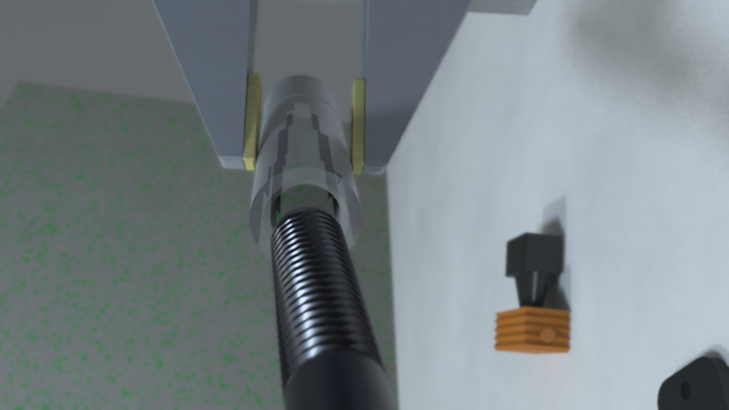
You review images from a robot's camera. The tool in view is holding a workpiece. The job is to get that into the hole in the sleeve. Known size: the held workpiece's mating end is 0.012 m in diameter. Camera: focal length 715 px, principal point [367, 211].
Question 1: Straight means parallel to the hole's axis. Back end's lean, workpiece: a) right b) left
a
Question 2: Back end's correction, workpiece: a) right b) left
b
